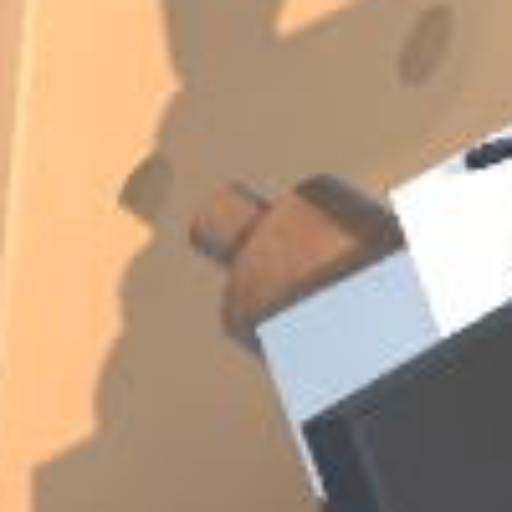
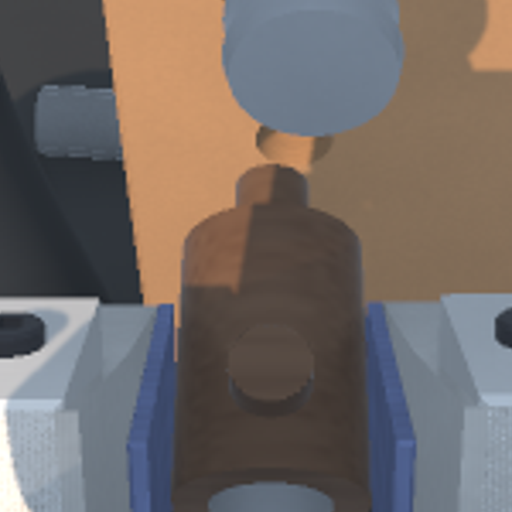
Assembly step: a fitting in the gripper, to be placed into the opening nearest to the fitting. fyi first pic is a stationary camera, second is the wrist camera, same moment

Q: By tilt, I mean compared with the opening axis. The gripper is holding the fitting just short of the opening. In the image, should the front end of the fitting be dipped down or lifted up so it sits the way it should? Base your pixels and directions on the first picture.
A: down
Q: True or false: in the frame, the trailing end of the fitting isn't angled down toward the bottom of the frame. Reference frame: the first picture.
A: False
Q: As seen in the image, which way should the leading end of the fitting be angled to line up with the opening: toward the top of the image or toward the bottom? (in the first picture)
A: bottom
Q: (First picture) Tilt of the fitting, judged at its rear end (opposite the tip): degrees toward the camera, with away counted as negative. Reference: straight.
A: -3°
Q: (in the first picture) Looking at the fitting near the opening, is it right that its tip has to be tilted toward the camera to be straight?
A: No
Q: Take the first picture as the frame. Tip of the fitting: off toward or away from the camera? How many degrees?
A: Toward, 3°
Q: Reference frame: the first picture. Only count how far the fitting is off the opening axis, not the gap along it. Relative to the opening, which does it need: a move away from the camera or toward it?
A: away
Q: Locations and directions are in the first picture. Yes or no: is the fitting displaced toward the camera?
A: Yes
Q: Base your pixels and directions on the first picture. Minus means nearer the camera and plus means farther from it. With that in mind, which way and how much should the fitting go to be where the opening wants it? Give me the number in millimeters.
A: +4.2 mm
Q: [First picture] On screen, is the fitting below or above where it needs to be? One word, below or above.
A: above
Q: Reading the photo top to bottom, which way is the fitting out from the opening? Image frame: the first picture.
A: Toward the top
